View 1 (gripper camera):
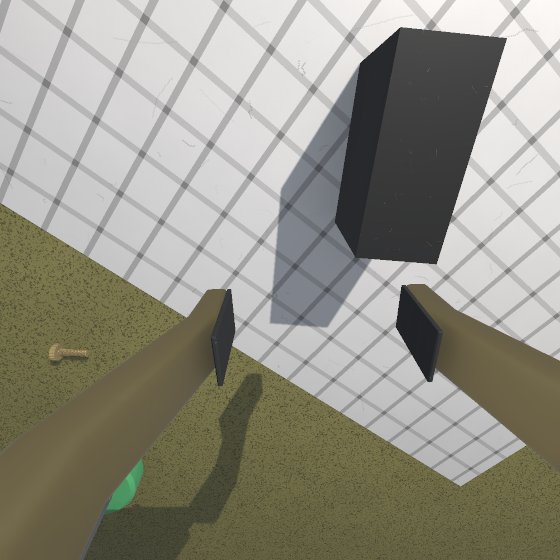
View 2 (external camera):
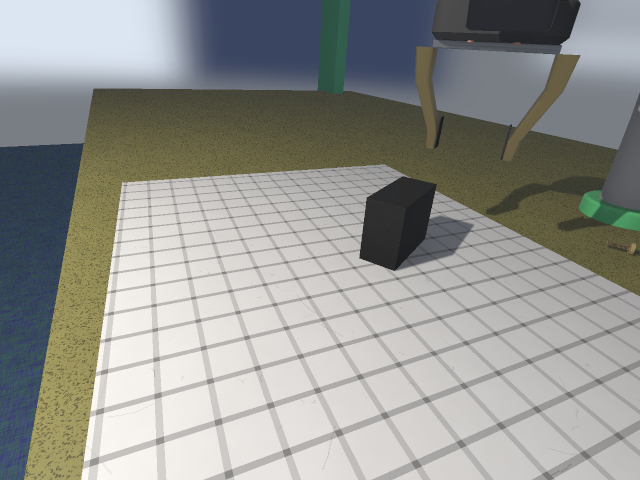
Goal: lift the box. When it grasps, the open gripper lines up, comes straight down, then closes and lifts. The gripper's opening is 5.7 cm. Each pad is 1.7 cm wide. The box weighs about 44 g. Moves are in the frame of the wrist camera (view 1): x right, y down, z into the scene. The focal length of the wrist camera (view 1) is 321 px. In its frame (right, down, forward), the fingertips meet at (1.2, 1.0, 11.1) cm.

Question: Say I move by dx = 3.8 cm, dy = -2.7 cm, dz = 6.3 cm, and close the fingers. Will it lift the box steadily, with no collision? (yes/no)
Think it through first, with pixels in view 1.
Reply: Open fingertips: (319, 249) and (424, 247)
Their height above the table: 2.5 cm
Way in: clear.
The fingers overlap it by 3.6 cm from their tips.
They meet a corner or a slope.
That's too steep for friction to hold.
Answer: no
